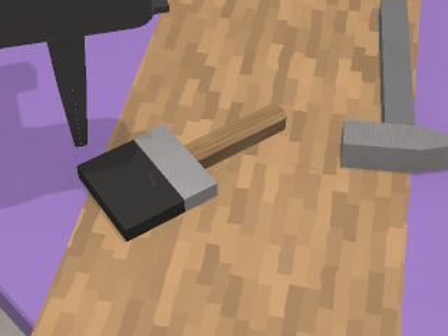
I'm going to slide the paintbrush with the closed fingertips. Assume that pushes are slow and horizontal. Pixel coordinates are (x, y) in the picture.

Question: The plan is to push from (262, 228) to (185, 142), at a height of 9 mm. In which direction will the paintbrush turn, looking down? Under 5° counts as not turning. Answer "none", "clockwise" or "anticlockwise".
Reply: anticlockwise
